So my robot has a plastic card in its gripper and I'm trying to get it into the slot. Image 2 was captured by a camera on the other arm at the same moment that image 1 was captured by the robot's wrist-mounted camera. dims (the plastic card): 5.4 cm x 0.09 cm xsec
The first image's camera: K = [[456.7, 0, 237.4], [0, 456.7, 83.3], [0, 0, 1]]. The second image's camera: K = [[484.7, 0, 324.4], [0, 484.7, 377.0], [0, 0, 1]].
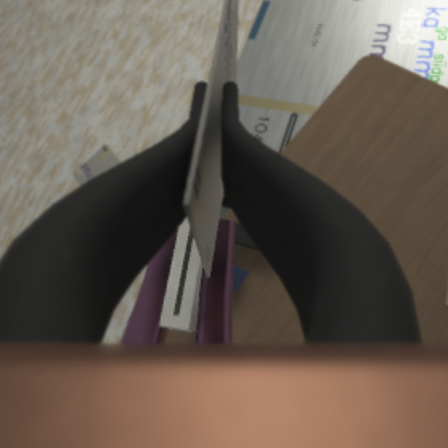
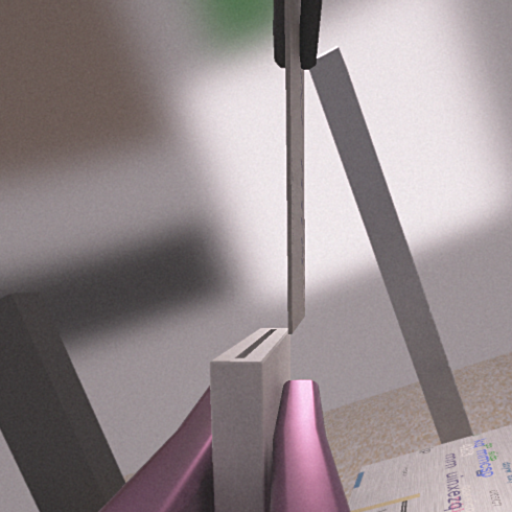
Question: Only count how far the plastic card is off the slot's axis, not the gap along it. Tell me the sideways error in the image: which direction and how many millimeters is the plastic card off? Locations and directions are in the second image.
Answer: Right, 9.0 mm
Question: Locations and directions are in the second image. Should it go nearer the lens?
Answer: Yes
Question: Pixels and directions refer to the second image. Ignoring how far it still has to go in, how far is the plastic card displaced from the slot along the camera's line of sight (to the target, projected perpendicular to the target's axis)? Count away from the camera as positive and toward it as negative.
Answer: +10.3 mm
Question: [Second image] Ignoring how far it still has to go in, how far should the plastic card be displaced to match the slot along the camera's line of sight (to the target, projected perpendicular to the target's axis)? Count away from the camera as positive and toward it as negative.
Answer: -10.3 mm
